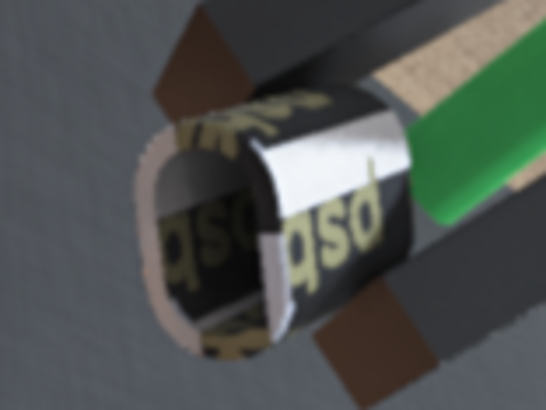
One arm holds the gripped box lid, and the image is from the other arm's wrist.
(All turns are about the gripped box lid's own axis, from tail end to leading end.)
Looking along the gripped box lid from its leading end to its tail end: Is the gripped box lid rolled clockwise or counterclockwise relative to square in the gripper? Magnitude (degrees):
32° clockwise

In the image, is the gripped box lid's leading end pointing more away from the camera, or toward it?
toward

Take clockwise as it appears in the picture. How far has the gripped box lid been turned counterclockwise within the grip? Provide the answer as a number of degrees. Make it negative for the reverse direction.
-32
